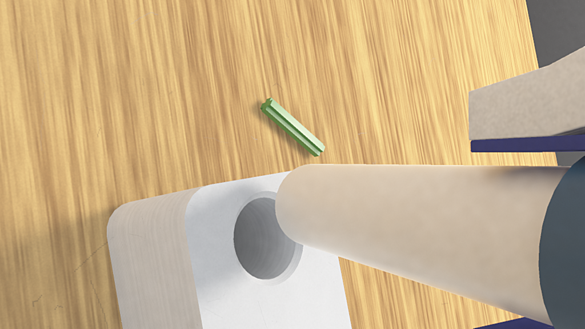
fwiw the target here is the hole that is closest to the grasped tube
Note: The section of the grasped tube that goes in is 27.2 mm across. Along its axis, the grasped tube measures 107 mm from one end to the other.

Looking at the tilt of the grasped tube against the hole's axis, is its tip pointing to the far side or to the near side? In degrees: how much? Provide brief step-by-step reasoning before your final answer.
If it were straight, the grasped tube would be seen about 46° from end-on
It's seen about 29° from end-on
Its rear end leans 46 - 29 = 17° to the near side, so its tip points to the far side
Answer: 17 degrees to the far side
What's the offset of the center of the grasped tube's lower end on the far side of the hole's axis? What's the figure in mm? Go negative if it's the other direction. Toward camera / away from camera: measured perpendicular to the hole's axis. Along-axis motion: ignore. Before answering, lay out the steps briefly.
Tip at (310, 204), hole at (270, 237)
Gap along the axis ≈ 12.3 mm
Pushed straight in, it lands at (285, 207)
Its miss has a component of 18.4 px to the far side
Scale that way ≈ 2.15 px/mm
Offset = 18.4 / 2.15 = 8.6 mm
Answer: 8.6
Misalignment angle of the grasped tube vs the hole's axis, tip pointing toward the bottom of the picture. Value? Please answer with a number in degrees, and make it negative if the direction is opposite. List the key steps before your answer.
Tip at (310, 204)
50 mm back along its center line: (408, 220)
If it were straight, that would be at (445, 186)
The difference has a component of 30.0 px toward the bottom of the picture
At about 3.96 px/mm, that's 30.0 / 3.96 = 7.6 mm
Its rear end leans asin(7.6 / 50) = 9° that way, so its tip points toward the top of the picture
Answer: -9
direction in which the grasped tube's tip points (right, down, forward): [-0.45, 0.00, 0.89]
